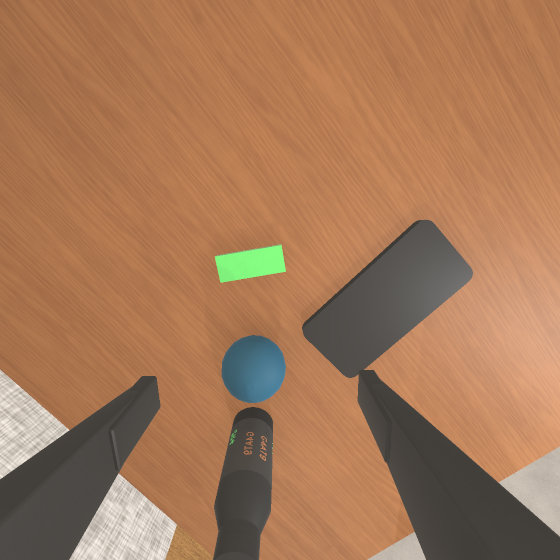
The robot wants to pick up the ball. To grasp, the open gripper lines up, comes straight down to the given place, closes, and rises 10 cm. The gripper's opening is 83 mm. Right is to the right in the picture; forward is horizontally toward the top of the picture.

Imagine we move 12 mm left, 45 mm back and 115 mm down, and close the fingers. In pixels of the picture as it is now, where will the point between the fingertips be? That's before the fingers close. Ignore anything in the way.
(256, 354)

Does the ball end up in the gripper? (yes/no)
yes
